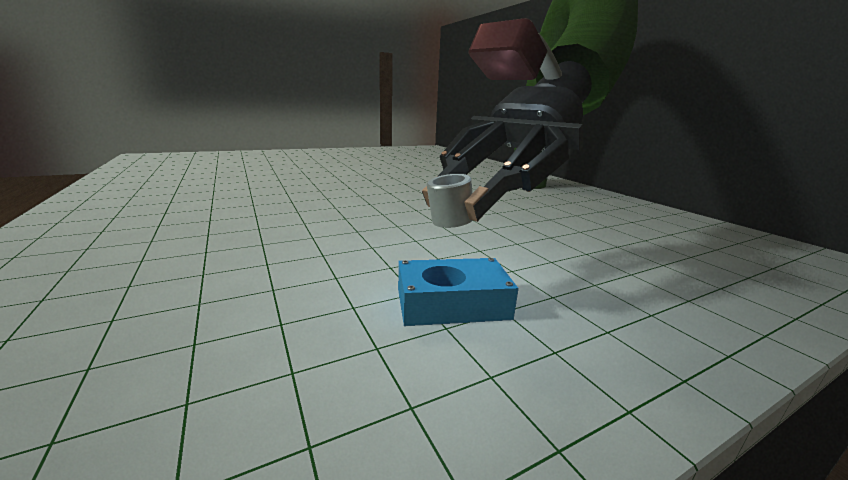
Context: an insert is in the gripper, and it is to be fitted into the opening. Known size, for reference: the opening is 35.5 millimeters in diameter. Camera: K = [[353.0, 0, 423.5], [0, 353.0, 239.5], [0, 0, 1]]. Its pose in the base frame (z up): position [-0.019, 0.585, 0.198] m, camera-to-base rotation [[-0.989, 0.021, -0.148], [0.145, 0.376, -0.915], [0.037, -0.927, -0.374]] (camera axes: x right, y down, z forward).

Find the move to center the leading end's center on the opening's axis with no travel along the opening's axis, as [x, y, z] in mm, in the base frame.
[5.4, 4.0, 0.0]
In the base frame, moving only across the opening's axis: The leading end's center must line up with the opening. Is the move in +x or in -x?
+x
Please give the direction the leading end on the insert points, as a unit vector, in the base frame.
[-0.19, -0.03, -0.98]
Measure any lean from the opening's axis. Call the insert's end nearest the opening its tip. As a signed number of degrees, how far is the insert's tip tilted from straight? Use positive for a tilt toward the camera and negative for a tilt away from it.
-4°
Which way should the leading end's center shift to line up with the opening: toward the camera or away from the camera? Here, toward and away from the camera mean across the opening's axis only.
toward
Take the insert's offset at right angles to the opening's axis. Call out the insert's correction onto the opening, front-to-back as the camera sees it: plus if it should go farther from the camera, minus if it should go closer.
-5 mm
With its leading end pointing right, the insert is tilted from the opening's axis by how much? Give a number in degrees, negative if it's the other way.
10
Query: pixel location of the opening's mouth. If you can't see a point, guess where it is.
(443, 275)
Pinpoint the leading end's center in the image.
(453, 218)
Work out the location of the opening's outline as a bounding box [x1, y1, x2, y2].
[421, 265, 465, 286]
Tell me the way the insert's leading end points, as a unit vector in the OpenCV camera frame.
[0.15, 0.90, 0.42]
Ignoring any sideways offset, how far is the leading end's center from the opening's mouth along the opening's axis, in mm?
47 mm
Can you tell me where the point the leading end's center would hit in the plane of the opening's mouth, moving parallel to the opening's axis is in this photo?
(449, 273)
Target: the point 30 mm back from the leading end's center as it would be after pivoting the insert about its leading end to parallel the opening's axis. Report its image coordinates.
(456, 180)
